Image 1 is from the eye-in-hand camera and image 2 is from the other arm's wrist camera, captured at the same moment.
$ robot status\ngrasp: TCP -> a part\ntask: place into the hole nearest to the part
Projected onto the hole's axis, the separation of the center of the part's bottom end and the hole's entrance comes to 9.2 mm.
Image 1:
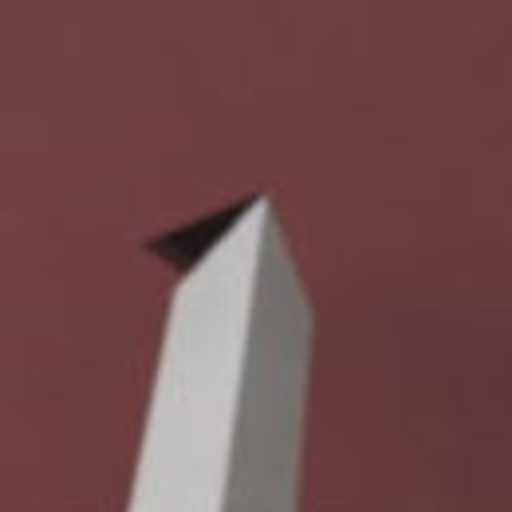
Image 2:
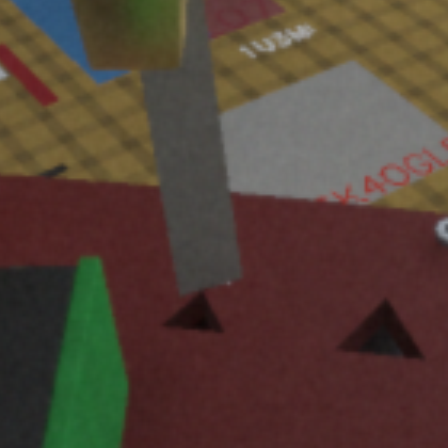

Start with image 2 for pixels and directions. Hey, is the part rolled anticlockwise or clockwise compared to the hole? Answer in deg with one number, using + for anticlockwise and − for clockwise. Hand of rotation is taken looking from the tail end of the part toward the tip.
27
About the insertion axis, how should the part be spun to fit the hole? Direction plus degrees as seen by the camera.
CW 27°
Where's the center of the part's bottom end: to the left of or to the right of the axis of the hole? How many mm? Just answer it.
Right, 1.9 mm
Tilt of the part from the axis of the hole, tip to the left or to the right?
Right
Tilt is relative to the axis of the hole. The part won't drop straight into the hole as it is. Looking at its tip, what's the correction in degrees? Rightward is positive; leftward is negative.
-5°
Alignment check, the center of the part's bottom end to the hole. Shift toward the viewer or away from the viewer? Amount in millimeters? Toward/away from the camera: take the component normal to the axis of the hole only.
Away, 1.7 mm
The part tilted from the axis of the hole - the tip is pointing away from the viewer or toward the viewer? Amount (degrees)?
Toward, 10°
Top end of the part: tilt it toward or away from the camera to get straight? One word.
toward
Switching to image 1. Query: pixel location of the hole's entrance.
(217,251)
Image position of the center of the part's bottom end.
(251,264)
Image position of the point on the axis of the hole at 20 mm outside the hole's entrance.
(245,350)
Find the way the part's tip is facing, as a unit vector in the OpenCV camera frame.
[0.08, -0.38, 0.92]
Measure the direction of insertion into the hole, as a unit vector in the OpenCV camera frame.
[-0.08, -0.28, 0.96]
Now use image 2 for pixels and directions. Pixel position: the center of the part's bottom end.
(206,279)
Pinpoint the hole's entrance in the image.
(195,316)
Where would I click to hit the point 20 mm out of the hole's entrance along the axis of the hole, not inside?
(189,215)
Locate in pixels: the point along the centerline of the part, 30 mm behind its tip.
(175,90)
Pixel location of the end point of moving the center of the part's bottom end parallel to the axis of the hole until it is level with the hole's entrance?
(208,323)
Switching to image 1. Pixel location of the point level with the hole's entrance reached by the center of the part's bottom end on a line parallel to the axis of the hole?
(238,223)
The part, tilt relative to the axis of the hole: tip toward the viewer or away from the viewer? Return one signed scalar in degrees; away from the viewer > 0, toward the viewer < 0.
-3
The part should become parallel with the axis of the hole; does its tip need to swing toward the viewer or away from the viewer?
Away
